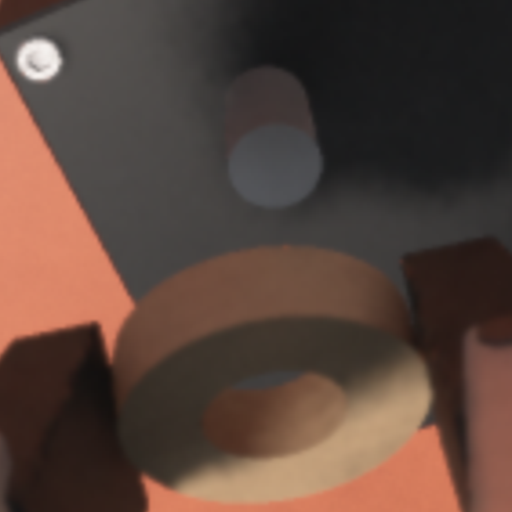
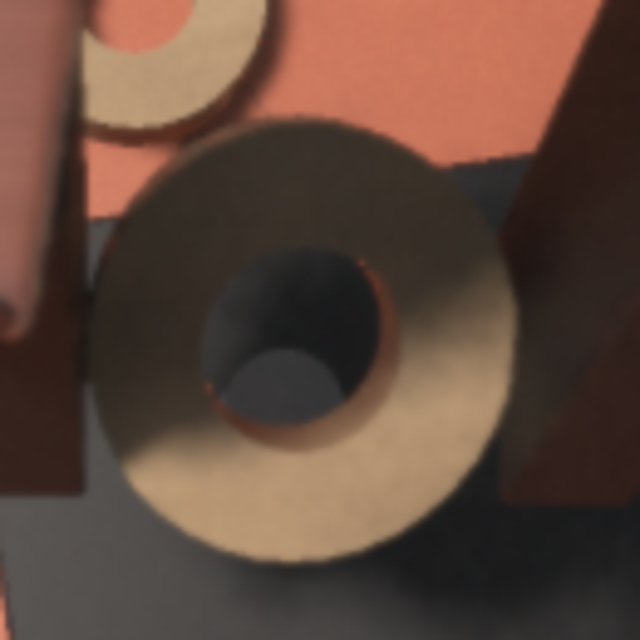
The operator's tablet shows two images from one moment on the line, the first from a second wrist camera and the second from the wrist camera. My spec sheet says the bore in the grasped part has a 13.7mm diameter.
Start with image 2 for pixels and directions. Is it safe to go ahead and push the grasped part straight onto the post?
Not yet. Swing the grasped part's rear end 18.4 deg up in the image, pivoting on its leading end. Move the grasped part 4.1 mm right and 0.9 mm down in the image. Then push it straight on.

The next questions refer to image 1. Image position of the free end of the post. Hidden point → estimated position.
[275, 166]

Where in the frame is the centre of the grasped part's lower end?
[261, 347]

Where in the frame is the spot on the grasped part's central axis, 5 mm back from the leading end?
[269, 387]

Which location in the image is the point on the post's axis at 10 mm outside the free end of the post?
[281, 202]

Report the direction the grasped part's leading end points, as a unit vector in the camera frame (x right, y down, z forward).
[-0.11, -0.72, 0.69]

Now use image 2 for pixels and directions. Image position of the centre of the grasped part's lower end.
[287, 331]

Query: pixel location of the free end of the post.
[283, 411]

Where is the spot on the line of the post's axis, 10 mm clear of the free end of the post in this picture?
[295, 398]

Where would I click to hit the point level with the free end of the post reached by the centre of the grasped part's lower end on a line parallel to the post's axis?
[241, 402]

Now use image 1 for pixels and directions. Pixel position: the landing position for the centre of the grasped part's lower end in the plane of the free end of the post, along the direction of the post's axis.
[241, 168]
